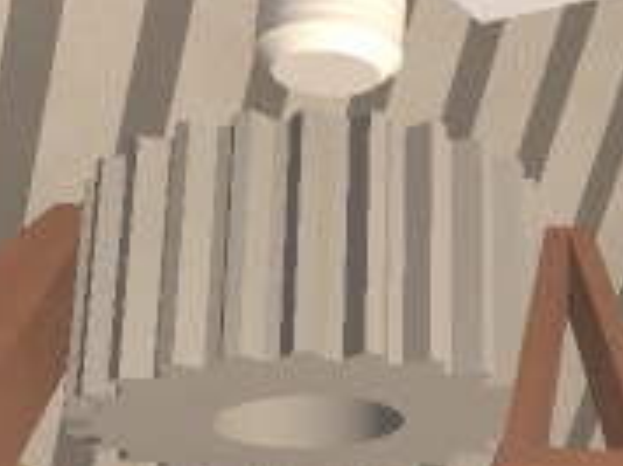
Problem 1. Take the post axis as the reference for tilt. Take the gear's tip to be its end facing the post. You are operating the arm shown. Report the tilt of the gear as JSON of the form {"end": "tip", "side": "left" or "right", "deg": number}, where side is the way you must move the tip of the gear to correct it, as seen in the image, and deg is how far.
{"end": "tip", "side": "right", "deg": 3}
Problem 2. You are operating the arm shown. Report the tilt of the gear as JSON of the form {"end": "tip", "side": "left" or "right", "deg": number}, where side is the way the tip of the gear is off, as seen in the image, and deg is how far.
{"end": "tip", "side": "left", "deg": 3}
